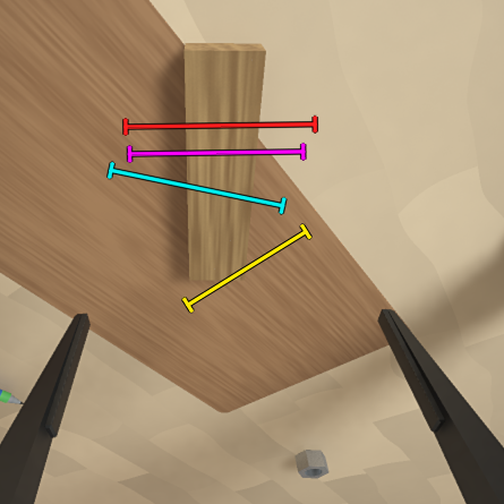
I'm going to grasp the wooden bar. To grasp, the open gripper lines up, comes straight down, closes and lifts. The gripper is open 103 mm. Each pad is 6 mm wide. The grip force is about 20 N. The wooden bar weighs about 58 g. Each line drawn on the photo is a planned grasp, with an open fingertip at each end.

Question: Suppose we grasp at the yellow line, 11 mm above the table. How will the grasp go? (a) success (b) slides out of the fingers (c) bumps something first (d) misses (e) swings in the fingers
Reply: b
